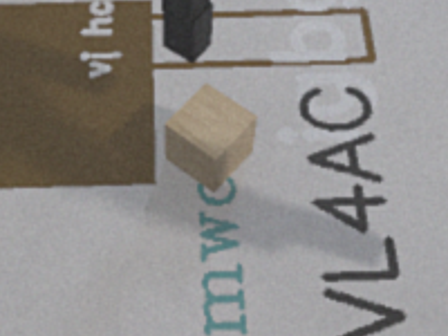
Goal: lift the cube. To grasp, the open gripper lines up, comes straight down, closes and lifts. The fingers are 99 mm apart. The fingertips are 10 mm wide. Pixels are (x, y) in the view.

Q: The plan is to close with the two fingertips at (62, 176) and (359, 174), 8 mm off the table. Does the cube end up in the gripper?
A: No.
